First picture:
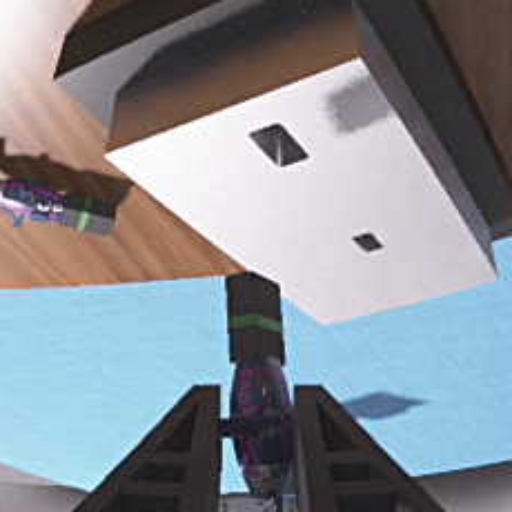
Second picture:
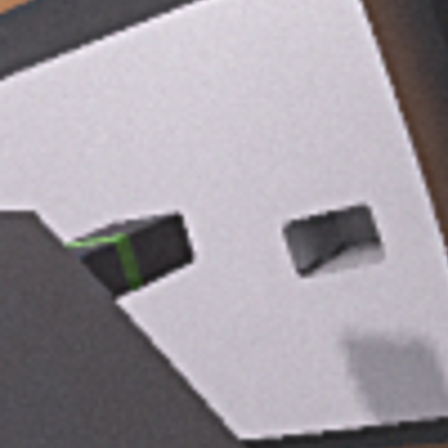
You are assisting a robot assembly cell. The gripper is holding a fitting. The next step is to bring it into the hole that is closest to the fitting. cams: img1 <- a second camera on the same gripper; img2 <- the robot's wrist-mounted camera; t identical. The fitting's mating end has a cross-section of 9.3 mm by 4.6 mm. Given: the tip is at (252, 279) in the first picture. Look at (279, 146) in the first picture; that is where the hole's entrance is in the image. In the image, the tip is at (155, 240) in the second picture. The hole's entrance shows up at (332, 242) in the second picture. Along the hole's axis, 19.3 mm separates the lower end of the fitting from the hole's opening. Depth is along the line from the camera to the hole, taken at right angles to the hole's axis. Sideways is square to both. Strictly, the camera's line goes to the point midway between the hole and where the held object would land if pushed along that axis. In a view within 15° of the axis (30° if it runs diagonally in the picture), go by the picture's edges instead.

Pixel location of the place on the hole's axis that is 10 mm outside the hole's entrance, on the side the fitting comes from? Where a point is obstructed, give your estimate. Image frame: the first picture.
(280, 199)

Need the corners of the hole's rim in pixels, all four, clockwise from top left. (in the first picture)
(245, 133), (279, 121), (311, 157), (278, 168)

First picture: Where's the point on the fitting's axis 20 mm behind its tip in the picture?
(261, 411)

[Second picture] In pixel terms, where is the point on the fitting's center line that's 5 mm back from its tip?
(114, 259)

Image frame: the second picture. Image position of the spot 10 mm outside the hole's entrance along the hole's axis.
(281, 276)

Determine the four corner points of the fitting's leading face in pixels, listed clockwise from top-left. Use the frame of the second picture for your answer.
(116, 222), (181, 211), (196, 260), (131, 268)

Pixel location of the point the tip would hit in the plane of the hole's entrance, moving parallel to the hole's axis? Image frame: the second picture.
(267, 179)

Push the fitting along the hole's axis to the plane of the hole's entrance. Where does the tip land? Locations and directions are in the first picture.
(253, 175)

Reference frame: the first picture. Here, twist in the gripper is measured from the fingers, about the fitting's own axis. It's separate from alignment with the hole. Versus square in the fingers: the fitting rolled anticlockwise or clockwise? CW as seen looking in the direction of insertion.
anticlockwise

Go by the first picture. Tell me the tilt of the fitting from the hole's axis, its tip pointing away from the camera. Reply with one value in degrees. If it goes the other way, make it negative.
-9.3

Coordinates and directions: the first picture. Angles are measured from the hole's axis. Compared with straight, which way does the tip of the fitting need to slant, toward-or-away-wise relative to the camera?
Away from the camera

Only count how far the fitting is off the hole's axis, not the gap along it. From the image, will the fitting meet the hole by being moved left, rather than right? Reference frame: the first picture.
No

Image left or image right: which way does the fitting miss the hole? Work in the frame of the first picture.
Image left

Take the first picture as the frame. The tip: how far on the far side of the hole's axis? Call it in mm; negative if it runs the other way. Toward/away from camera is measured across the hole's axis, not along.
+7.9

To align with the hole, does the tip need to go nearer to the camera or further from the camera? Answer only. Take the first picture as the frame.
nearer
